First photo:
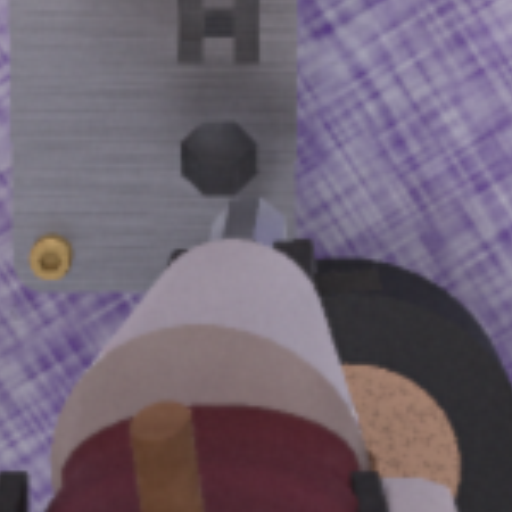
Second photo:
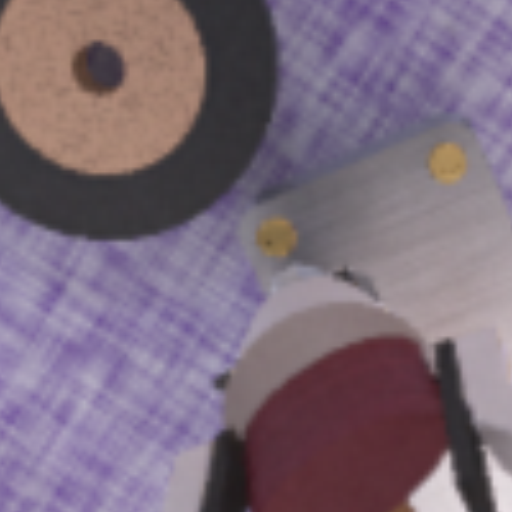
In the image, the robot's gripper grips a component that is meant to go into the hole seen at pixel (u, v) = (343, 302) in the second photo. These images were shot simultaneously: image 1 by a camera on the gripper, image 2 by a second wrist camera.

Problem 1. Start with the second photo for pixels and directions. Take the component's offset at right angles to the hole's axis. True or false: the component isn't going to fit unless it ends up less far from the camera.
False

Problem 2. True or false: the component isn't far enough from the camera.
True

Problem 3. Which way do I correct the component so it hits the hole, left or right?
right

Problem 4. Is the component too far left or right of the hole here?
left

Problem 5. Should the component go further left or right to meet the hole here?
right

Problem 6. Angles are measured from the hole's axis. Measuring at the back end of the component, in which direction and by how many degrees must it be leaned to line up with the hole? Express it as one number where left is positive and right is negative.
+9°

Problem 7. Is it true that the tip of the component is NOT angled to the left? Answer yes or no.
no
